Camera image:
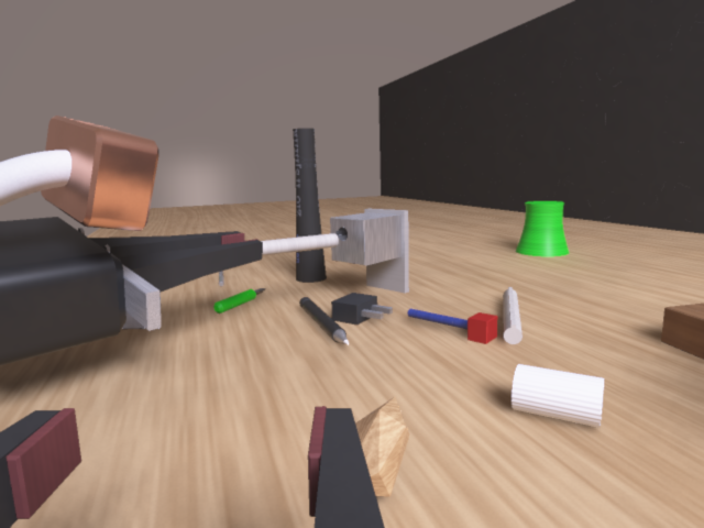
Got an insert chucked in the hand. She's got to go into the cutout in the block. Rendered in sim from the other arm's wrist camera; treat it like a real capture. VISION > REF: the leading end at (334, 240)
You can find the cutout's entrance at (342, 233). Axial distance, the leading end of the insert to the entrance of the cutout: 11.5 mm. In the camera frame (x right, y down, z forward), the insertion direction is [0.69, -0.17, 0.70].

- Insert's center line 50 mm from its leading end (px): (270, 247)
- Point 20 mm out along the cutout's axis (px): (322, 237)
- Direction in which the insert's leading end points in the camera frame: [0.81, -0.12, 0.57]
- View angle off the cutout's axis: 46°
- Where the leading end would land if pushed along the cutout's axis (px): (345, 238)
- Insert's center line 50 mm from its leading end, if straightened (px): (278, 250)

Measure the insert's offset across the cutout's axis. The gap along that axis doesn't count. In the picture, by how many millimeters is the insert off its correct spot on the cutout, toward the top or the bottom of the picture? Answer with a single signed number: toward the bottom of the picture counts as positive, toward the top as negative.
+3.4 mm

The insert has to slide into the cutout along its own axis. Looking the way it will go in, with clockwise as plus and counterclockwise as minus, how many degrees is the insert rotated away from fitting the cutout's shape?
+10°

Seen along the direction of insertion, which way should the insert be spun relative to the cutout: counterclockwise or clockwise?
It should be spun counterclockwise.

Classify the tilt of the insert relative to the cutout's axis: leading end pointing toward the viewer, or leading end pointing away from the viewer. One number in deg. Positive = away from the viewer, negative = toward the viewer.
-10

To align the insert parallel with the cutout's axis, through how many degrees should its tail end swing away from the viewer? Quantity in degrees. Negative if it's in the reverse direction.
-10

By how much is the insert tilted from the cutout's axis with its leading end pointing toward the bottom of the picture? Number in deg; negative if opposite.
3

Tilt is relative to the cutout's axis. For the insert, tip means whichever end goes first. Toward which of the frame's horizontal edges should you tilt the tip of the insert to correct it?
Toward the top edge

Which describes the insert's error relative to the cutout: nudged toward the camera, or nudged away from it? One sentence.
It's nudged toward the camera.

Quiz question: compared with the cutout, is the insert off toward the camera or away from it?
Toward it
